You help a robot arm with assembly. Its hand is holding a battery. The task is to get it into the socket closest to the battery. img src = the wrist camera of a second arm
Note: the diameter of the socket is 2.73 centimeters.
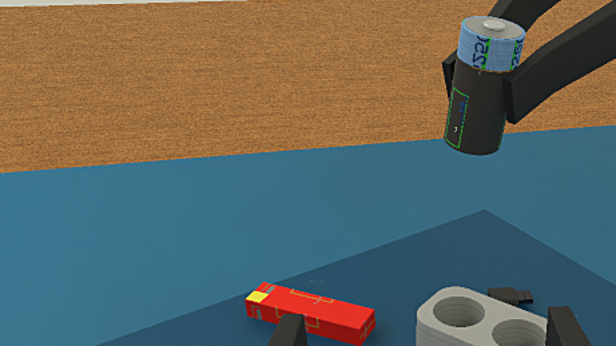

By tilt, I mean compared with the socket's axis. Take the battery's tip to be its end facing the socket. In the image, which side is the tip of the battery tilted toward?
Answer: Left
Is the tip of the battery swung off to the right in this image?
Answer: No.
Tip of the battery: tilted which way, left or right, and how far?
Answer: 6.6° to the left
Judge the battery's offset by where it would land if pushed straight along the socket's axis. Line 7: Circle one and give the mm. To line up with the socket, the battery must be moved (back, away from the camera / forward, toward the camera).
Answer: Forward, toward the camera, 10.7 mm
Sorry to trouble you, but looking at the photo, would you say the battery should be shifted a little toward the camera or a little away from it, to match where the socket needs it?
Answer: toward
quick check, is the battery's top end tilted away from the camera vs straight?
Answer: no
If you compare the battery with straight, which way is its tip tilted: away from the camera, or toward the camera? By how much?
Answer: Away from the camera, 5.5 degrees
